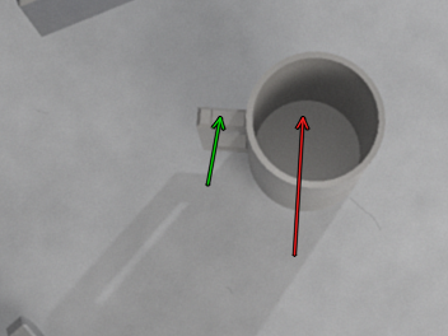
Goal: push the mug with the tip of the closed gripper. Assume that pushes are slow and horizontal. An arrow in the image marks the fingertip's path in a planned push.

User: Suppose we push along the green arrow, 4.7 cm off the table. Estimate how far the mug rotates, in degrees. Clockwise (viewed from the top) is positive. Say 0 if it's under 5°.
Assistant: 33
